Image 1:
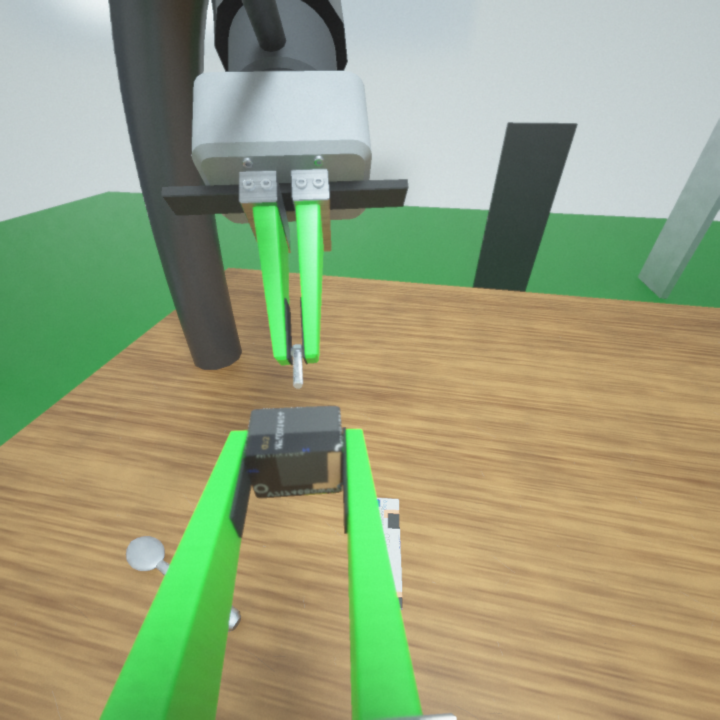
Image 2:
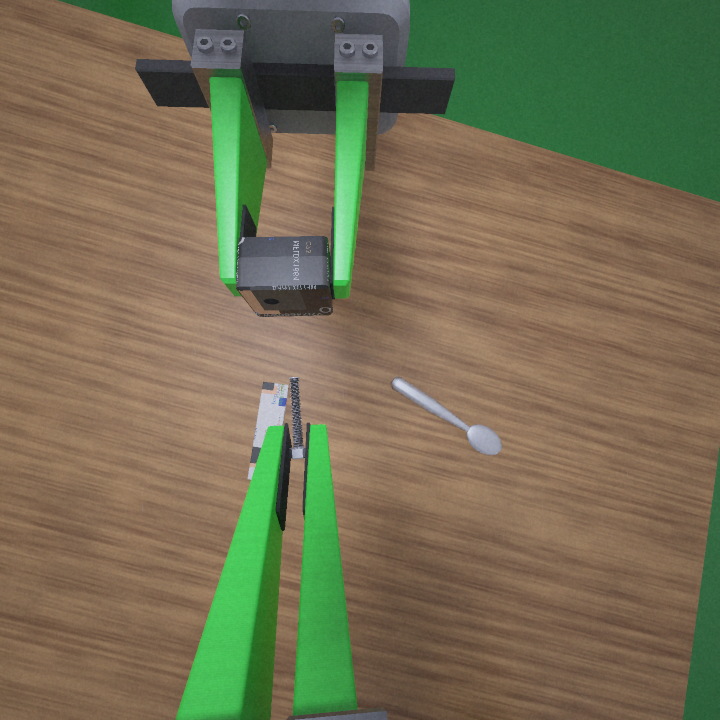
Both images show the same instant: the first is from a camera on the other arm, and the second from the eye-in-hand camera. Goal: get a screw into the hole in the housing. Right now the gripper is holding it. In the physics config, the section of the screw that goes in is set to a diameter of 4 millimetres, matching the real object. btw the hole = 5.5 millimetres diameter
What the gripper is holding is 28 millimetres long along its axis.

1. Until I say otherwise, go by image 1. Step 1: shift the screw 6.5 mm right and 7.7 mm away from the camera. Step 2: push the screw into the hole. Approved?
Not yet. That move goes the wrong way. Tilt the screw's tail end 2° right and 7° toward the camera, pivoting on its leading end. Shift the screw 6.5 mm right and 7.7 mm toward the camera. Then slide it straight in.
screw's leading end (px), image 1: (298, 385)
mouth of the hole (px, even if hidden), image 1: (313, 423)
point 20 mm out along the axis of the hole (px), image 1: (313, 384)
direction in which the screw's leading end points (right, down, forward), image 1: [0.15, 0.58, -0.80]
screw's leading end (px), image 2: (294, 377)
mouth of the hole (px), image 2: (271, 301)
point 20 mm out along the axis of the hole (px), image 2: (270, 356)
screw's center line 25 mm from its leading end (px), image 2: (298, 447)
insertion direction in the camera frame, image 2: [-0.03, -0.98, 0.21]
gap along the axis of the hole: 26.4 mm
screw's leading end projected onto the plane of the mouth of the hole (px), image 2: (294, 308)
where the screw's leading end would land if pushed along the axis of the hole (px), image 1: (296, 436)
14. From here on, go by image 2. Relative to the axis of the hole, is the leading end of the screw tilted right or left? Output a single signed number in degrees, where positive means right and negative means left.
-4
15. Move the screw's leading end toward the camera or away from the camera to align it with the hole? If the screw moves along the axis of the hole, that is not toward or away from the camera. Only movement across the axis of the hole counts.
toward
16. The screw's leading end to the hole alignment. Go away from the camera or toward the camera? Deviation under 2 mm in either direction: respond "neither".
toward
